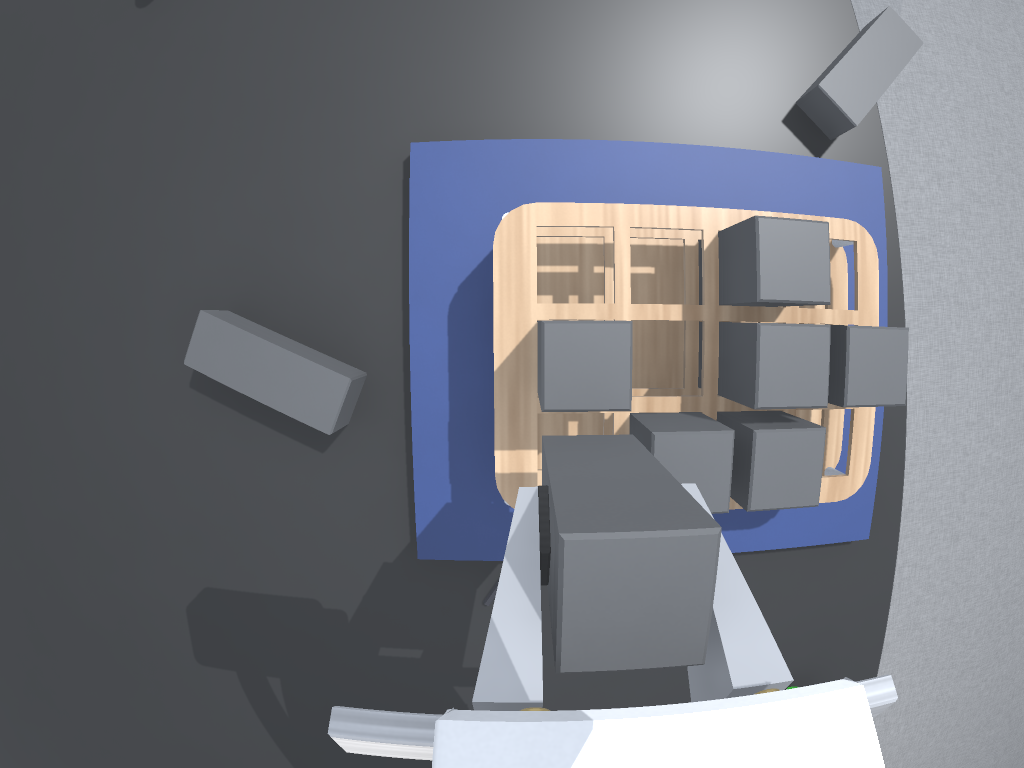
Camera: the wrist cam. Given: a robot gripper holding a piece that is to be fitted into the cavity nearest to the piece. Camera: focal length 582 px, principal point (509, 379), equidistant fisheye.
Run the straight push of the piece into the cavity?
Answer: Yes. It's lined up and straight, so push it straight in.
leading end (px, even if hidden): (586, 478)
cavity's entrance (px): (575, 451)
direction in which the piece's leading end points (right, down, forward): [0.02, -0.10, 0.99]
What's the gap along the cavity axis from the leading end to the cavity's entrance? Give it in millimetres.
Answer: Unclear from nearly end-on: probably 27 to 49 mm. A side view would settle it.
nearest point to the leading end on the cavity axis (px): (586, 478)
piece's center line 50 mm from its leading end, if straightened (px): (611, 541)
